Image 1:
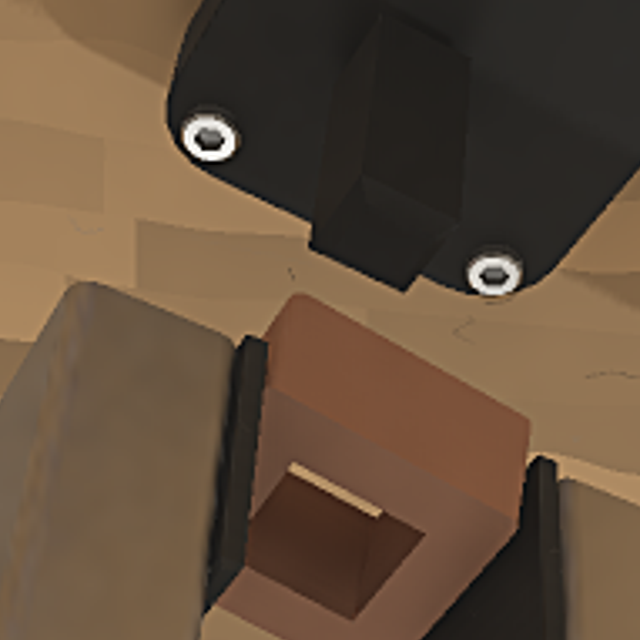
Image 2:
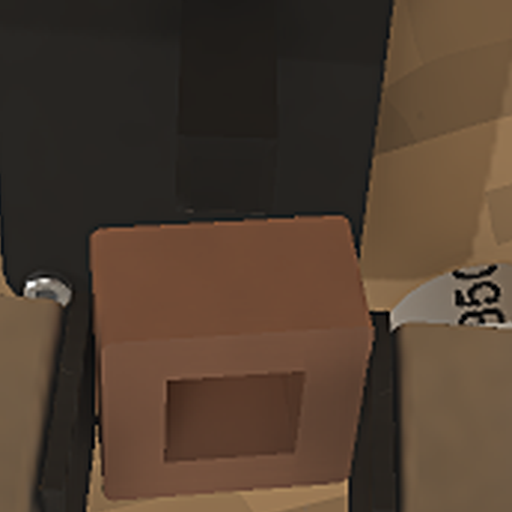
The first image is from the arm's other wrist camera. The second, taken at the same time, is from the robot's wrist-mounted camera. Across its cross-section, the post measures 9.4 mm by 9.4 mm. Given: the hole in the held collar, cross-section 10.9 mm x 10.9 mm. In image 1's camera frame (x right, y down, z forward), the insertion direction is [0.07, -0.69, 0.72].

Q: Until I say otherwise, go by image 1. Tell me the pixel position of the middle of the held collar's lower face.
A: (350,442)
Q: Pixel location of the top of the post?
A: (382,246)
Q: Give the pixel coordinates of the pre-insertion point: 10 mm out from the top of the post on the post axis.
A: (373,327)
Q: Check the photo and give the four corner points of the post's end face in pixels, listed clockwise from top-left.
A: (366,203), (436,237), (397,287), (328,255)
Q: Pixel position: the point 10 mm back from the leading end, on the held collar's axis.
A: (328,527)
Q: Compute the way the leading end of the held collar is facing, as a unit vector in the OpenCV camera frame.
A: [0.15, -0.59, 0.79]
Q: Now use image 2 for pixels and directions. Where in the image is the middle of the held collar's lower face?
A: (215,304)
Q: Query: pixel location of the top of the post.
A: (225,185)
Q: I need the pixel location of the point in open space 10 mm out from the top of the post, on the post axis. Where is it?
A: (225,259)
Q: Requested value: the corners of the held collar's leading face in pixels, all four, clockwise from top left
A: (90,226), (349,212), (326,373), (93,389)
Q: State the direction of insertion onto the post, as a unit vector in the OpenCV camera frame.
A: [-0.01, -0.71, 0.70]
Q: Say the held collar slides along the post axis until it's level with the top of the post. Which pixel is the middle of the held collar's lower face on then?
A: (217,154)
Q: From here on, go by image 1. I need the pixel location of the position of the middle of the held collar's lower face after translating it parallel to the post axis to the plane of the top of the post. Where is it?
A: (370,279)
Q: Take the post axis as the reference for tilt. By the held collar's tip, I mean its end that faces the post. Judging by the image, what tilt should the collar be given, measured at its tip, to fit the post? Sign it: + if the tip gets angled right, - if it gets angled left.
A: -5.1°
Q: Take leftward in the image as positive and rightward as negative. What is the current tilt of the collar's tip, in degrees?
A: -5.1°
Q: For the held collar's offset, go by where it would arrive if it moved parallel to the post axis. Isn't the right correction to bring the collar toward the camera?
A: Yes
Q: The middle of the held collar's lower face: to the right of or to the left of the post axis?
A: Left
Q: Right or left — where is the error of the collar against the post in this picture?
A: Left
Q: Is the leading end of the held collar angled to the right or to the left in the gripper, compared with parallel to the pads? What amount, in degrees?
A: Right, 9.8°
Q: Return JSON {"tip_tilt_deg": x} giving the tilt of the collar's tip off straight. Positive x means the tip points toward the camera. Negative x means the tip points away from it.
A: {"tip_tilt_deg": -6.4}
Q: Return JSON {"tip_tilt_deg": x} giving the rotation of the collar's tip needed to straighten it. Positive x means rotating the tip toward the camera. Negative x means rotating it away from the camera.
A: {"tip_tilt_deg": 6.4}
